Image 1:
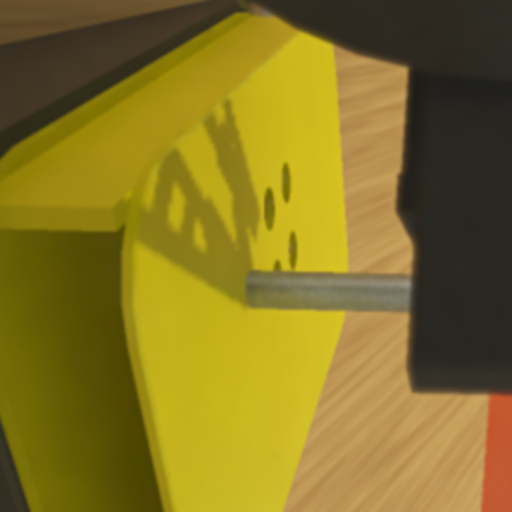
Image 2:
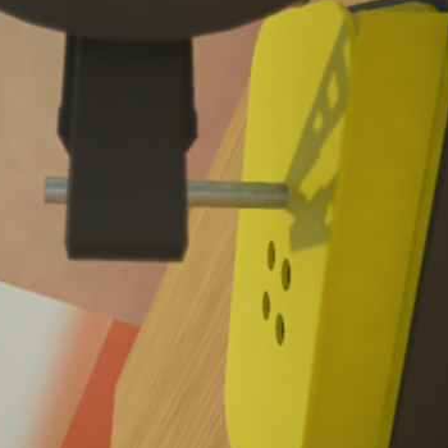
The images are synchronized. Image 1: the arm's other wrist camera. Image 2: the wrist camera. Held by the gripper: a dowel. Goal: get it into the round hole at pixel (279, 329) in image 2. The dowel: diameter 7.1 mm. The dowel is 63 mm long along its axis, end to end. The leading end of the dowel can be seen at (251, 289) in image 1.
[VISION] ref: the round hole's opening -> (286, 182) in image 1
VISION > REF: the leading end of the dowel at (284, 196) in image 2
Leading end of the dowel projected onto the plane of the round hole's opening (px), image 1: (250, 289)
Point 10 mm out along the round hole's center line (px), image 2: (242, 328)
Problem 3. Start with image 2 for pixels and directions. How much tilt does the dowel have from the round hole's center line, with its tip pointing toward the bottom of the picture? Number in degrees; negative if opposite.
0.0
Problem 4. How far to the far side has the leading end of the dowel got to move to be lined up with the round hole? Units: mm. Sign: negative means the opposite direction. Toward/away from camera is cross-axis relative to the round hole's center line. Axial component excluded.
4
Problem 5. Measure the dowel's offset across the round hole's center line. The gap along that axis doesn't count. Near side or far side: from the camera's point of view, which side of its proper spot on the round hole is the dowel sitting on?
Near side
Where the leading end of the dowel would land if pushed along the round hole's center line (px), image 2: (284, 196)
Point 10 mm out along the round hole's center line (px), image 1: (333, 184)
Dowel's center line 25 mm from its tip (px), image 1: (388, 292)
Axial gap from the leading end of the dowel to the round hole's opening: 0 mm
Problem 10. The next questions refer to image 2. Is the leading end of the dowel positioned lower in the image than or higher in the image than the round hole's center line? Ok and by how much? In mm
Higher, 36 mm
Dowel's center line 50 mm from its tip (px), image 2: (95, 191)
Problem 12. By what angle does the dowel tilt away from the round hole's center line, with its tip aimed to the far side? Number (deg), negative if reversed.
0.0
